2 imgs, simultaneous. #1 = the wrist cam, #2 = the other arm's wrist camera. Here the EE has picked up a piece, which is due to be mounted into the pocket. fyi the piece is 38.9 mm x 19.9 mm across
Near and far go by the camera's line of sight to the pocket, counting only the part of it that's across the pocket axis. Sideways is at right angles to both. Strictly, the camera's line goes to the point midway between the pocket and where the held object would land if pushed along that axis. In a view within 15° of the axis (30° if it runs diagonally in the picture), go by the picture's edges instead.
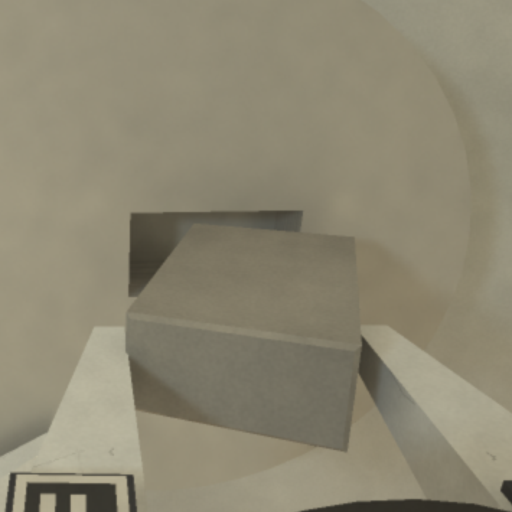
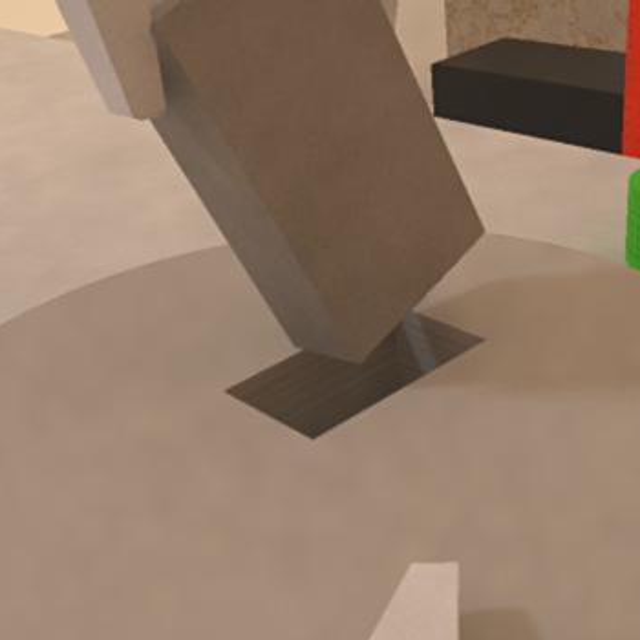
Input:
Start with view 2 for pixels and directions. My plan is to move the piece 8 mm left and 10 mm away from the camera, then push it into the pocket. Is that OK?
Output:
No. That move goes the wrong way. Swing the piece's tail end 20.4 degrees right and 5.8 degrees away from the camera, pivoting on its leading end. Move the piece 8 mm left and 10 mm towards the camera. Then push it straight in.
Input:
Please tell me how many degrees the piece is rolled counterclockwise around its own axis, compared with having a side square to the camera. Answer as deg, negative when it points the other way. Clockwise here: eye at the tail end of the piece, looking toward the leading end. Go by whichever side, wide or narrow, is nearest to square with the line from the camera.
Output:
31.5
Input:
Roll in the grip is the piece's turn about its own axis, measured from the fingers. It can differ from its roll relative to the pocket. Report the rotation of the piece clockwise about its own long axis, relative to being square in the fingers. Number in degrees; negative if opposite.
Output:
1.6
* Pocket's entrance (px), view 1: (212, 255)
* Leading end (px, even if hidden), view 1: (267, 265)
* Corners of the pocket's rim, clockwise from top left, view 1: (130, 212), (303, 210), (291, 296), (128, 297)
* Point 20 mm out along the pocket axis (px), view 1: (225, 291)
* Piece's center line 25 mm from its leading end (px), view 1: (257, 297)
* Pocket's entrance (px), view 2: (356, 365)
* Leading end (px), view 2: (391, 292)
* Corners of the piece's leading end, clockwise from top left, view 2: (418, 230), (481, 237), (361, 363), (302, 348)
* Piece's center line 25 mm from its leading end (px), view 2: (334, 188)
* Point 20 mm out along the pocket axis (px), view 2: (346, 270)
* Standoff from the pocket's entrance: 10 mm
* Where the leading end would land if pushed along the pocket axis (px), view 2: (395, 337)
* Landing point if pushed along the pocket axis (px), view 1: (259, 248)
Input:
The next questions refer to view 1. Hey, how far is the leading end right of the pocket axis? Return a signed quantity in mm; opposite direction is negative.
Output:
12
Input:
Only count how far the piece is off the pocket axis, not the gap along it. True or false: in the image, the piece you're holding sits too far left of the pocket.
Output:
False
